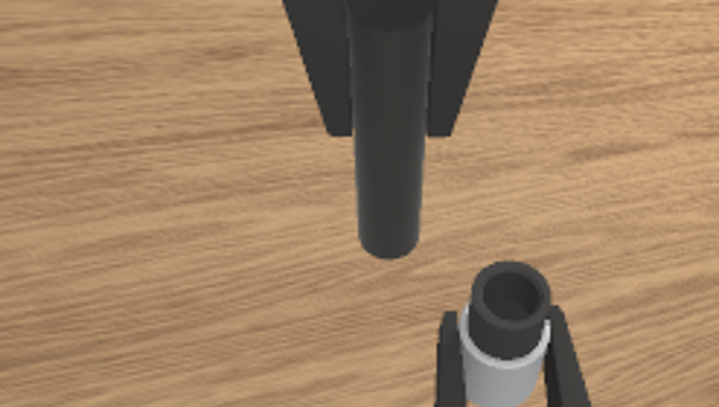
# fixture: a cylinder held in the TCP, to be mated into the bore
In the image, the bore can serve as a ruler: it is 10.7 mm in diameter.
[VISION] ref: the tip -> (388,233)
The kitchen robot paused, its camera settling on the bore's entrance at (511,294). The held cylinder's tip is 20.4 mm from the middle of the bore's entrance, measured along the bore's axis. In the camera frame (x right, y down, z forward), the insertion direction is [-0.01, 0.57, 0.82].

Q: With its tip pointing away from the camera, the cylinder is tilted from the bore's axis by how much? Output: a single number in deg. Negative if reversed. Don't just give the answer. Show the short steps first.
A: If it were straight, the cylinder would be seen about 34° from end-on
It's seen about 31° from end-on
Its rear end leans 34 - 31 = 3° toward the camera, so its tip points away from the camera
Answer: 3
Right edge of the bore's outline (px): (539,297)
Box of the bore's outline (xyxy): [483, 270, 539, 319]
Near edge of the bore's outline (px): (509,319)
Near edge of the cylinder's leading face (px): (384,259)
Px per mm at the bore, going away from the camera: 4.6
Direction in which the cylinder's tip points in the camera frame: [-0.01, 0.53, 0.85]
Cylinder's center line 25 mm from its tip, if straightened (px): (389,139)
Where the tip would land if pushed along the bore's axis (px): (388,293)
